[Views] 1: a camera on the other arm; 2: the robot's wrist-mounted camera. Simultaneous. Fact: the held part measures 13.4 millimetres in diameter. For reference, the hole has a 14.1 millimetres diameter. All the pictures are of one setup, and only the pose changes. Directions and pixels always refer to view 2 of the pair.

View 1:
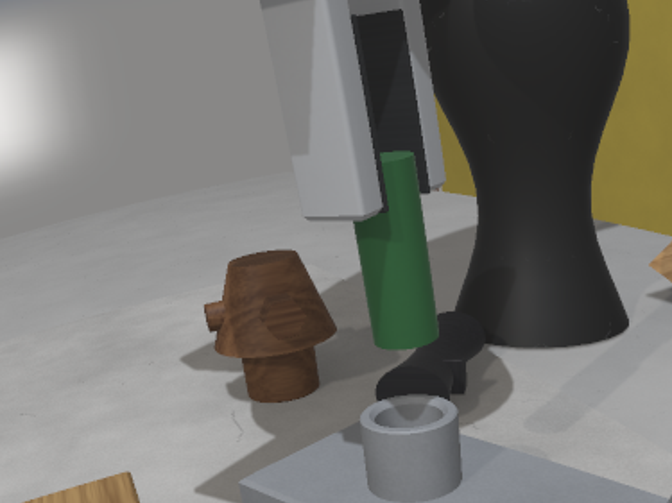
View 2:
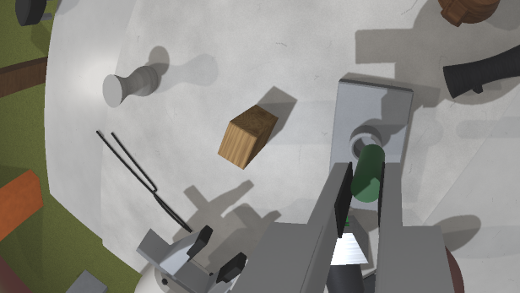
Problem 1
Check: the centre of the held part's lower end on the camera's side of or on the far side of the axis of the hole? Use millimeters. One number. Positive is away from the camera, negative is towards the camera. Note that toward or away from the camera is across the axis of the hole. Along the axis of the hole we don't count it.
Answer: -2
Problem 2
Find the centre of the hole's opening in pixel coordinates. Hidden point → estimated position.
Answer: [365, 149]
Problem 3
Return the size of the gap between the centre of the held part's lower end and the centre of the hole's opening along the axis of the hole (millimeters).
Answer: 15

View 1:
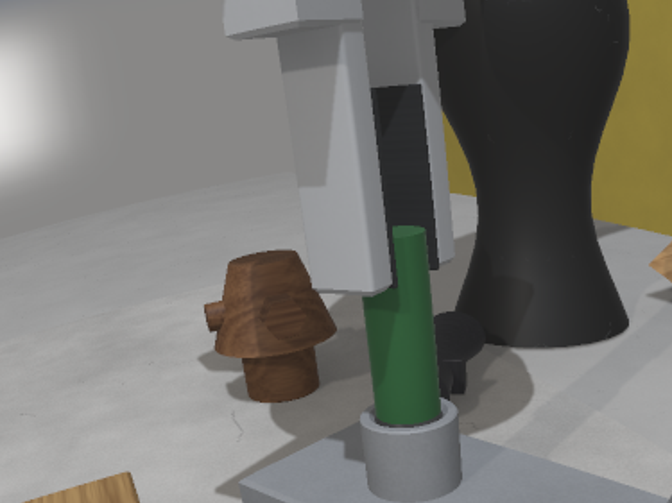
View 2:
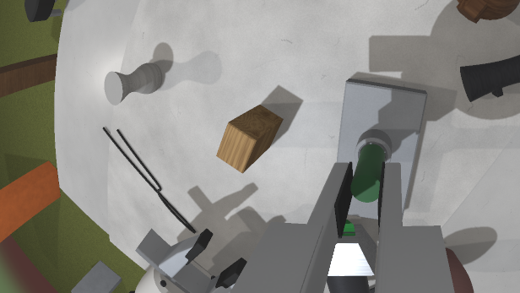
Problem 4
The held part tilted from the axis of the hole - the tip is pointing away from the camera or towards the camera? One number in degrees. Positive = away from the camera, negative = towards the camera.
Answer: 0
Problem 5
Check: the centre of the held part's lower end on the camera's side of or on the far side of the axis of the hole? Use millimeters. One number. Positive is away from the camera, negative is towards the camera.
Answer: 0
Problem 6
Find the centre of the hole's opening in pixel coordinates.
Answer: [372, 155]
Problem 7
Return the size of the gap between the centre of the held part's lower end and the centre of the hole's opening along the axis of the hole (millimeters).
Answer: 0

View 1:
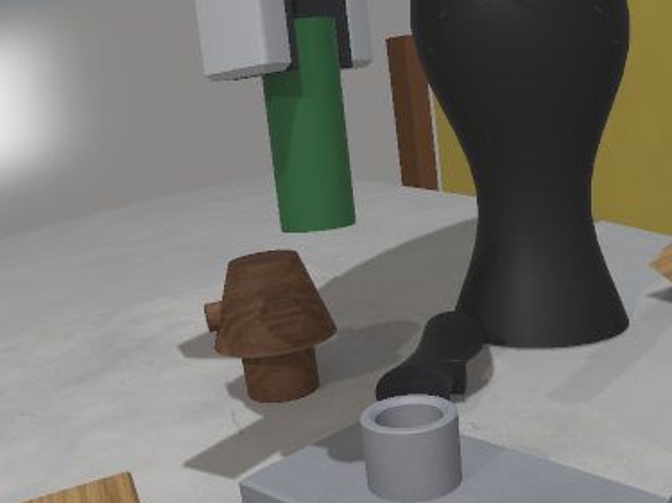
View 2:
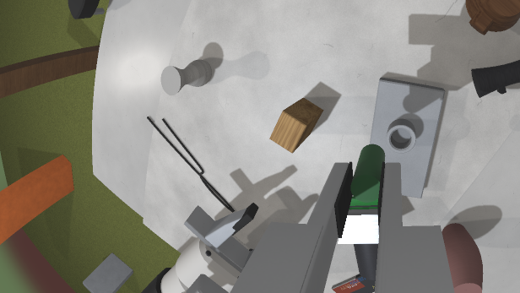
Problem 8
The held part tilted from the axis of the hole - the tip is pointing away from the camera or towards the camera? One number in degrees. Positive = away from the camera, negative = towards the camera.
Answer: +1
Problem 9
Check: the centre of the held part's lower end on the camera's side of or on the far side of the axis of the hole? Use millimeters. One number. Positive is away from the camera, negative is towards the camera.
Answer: -3
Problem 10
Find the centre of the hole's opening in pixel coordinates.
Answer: [401, 139]
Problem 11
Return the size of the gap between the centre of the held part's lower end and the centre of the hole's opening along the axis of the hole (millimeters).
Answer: 42

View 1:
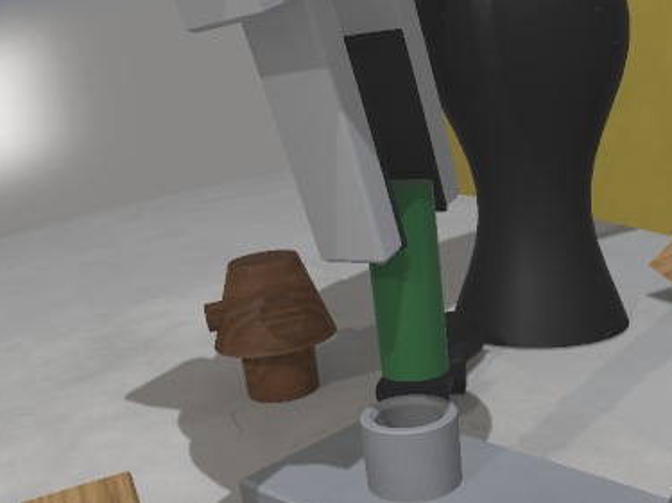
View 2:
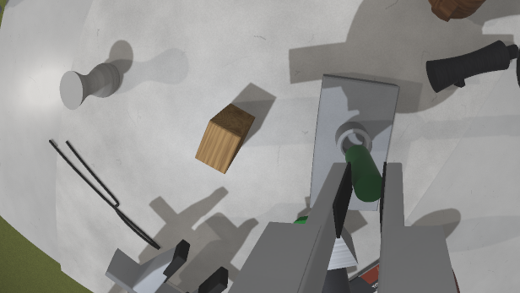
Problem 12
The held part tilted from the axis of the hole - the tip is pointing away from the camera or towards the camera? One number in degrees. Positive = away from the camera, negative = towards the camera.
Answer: 0
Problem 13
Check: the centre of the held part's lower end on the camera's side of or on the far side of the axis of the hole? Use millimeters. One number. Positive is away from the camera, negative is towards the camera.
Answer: +2
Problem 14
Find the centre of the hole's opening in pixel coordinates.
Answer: [354, 146]
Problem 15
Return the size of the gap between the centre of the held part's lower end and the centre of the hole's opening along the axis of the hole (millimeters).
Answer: 10

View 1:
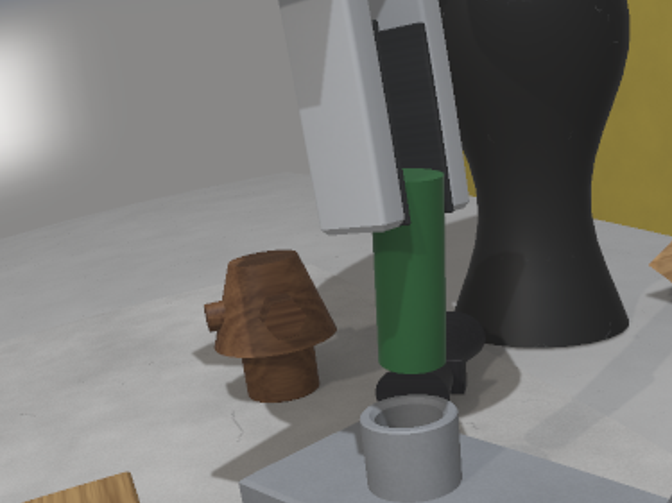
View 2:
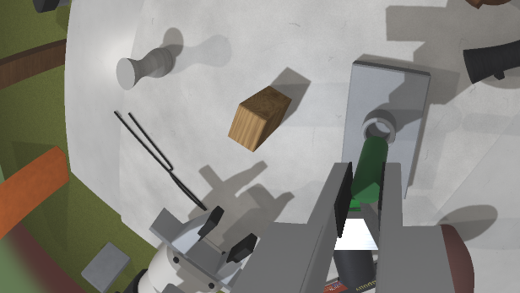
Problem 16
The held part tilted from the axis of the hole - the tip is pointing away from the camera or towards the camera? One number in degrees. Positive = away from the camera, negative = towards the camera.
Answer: -6
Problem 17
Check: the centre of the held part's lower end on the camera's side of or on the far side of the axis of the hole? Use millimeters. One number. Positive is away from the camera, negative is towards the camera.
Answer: +2
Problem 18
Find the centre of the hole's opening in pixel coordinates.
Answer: [377, 134]
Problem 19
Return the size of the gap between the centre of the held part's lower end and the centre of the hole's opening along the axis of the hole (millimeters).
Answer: 12
